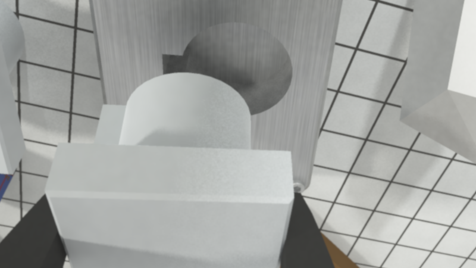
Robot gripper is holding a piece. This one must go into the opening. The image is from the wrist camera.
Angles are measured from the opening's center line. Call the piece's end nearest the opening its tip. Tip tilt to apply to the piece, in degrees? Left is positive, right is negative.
-4°

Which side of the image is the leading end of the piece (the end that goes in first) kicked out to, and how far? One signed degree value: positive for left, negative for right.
4°

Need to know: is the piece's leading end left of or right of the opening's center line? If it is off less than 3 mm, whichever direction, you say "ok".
Left

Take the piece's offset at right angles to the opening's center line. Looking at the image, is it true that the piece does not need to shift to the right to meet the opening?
No

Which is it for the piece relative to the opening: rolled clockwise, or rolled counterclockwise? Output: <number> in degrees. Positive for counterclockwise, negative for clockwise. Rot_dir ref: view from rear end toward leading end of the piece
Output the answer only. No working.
-1

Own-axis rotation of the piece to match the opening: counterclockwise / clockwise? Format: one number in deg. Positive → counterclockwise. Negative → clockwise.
1

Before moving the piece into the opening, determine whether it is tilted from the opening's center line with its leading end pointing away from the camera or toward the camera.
Toward

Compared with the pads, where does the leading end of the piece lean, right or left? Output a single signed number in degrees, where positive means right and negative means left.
-3
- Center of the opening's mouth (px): [236, 72]
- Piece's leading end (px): [188, 119]
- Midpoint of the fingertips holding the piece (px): [184, 191]
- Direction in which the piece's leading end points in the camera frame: [-0.04, -0.75, 0.66]
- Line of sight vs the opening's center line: 34 degrees
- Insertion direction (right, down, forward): [0.00, -0.66, 0.75]
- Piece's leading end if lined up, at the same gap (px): [231, 121]
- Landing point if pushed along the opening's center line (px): [198, 70]
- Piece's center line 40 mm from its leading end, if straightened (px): [169, 220]
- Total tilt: 8 degrees
